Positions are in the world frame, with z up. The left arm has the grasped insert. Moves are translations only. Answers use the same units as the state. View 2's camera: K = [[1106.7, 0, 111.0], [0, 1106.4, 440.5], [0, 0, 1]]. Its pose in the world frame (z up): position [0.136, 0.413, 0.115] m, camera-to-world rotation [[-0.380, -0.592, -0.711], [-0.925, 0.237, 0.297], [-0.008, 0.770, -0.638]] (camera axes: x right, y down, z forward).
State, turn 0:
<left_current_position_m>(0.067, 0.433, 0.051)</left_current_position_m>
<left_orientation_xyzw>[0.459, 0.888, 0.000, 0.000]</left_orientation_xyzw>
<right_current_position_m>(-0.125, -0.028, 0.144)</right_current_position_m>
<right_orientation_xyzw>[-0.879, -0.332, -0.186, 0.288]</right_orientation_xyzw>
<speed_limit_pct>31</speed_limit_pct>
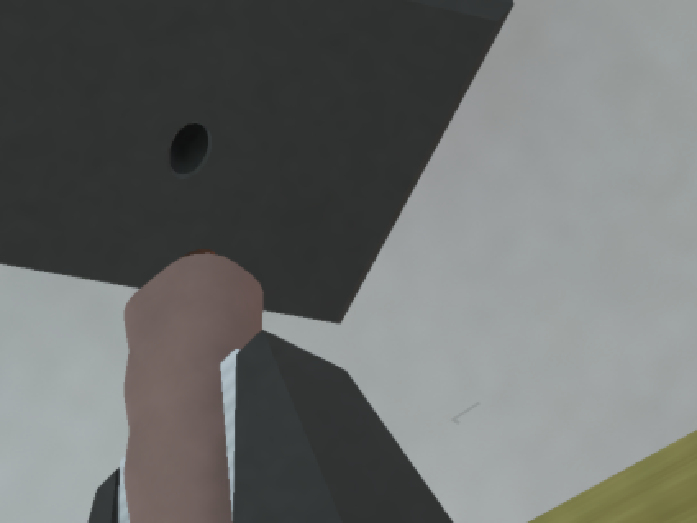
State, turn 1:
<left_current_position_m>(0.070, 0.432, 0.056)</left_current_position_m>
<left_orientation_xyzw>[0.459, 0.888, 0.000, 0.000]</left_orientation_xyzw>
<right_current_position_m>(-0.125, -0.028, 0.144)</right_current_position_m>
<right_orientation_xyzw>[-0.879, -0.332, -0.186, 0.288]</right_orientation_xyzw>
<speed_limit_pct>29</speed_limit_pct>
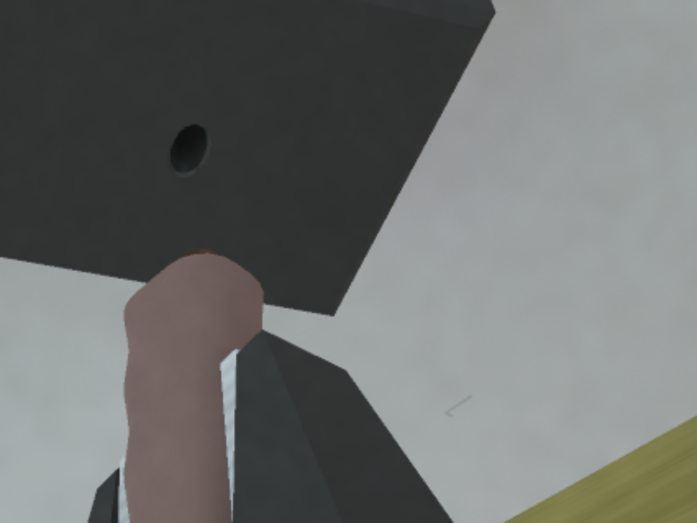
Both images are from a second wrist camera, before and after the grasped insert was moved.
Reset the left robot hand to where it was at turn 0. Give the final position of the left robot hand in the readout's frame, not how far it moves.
(0.067, 0.433, 0.051)
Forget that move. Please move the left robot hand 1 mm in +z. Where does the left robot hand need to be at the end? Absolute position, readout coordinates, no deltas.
(0.070, 0.432, 0.057)
